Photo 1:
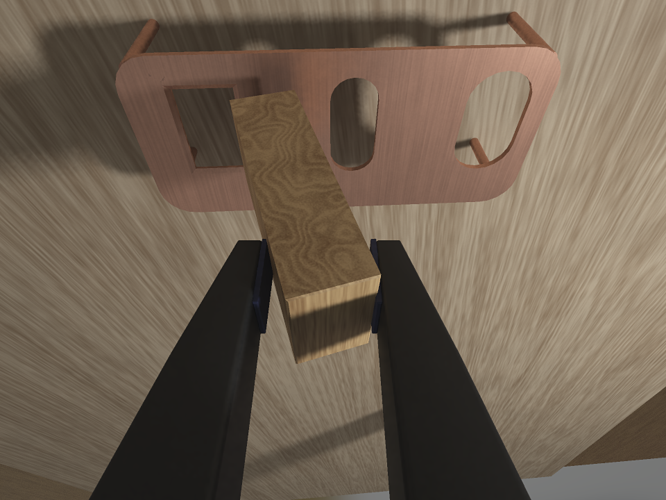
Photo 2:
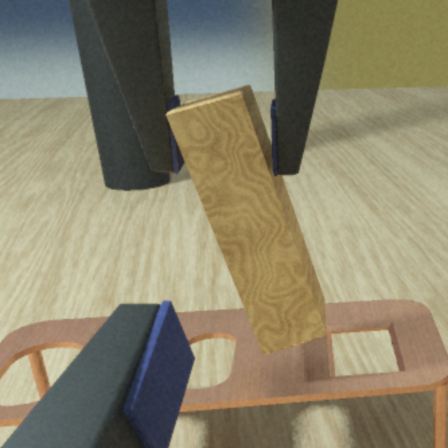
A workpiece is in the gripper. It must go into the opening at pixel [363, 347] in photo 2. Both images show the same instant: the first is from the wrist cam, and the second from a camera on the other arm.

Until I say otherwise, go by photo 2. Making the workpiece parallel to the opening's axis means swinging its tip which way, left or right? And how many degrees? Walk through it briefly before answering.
Tip at (296, 325)
50 mm back along its center line: (246, 192)
If it were straight, that would be at (284, 188)
The difference has a component of 39.0 px left
At about 3.12 px/mm, that's 39.0 / 3.12 = 12.5 mm
Its back end leans asin(12.5 / 50) = 14° that way, so its tip points right
=> Left, 14°
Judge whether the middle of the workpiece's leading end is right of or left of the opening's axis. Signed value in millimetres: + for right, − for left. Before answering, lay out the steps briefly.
Tip at (296, 325), opening at (363, 347)
Gap along the axis ≈ 14.1 mm
Pushed straight in, it lands at (299, 359)
Its miss has a component of 64.9 px left
Scale that way ≈ 2.7 px/mm
Offset = 64.9 / 2.7 = 24.0 mm
=> -24.0
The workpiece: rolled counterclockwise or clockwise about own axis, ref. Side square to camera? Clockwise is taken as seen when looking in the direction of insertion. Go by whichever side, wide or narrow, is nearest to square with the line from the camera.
Clockwise
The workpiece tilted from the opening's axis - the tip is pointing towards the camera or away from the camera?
Towards
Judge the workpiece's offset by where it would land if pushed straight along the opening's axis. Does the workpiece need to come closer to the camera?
No.
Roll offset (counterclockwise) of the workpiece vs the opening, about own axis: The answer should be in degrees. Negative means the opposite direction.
0
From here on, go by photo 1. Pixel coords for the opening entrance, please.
(212, 133)
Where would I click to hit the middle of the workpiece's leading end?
(268, 138)
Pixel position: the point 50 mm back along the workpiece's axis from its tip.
(302, 236)
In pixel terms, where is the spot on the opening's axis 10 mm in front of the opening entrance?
(208, 147)
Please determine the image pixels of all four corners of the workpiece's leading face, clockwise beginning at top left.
(230, 100), (292, 90), (298, 168), (247, 178)
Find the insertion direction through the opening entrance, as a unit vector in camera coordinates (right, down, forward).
[-0.05, -0.75, 0.65]
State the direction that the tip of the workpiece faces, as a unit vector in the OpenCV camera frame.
[-0.30, -0.76, 0.58]
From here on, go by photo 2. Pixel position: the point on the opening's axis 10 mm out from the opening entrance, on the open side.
(362, 323)
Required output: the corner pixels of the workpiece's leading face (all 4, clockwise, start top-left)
(269, 316), (323, 299), (326, 336), (264, 354)
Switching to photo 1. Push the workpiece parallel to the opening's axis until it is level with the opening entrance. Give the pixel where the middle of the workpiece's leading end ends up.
(270, 117)
